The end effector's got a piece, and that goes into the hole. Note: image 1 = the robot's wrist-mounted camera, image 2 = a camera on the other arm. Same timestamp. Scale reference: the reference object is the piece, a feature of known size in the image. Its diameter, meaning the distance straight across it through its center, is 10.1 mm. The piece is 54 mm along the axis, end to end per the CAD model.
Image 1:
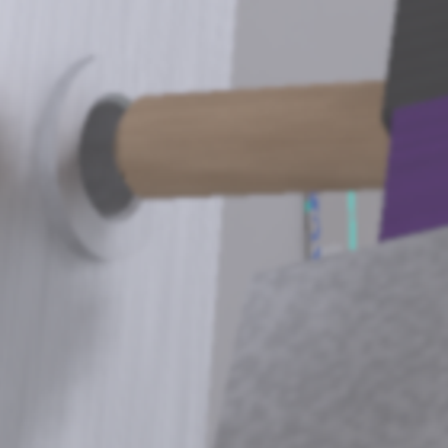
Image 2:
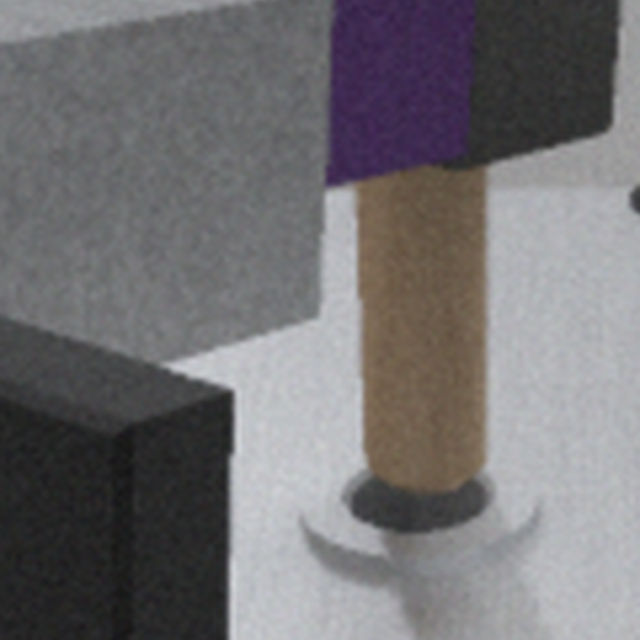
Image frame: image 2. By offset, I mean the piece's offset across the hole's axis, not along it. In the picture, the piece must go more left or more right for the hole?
More left
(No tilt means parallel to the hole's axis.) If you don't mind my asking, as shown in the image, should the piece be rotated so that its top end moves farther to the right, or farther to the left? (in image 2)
Its top end should move 2° farther to the left.
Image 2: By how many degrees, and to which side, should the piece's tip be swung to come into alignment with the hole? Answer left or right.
2 degrees, right
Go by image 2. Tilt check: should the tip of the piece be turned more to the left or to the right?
right
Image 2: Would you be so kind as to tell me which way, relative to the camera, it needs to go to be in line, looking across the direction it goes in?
Toward the camera
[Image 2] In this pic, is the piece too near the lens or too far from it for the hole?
Too far
